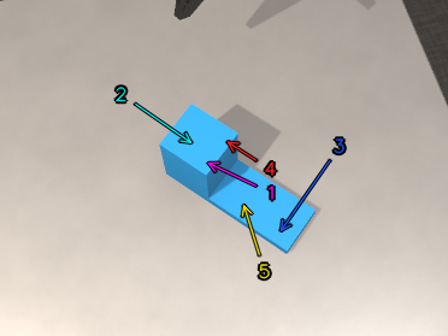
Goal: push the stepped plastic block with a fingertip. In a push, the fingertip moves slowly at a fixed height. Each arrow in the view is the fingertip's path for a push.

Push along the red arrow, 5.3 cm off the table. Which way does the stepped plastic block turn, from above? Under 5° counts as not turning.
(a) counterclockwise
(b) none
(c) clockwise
a
